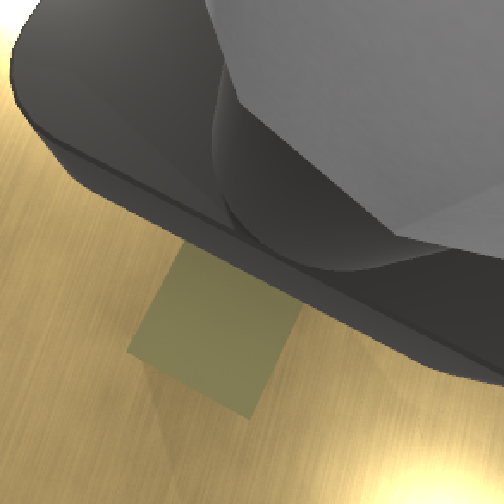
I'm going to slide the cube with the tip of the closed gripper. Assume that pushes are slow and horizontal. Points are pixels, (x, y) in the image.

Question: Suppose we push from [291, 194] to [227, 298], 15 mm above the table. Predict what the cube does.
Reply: It slides along with almost no turn.
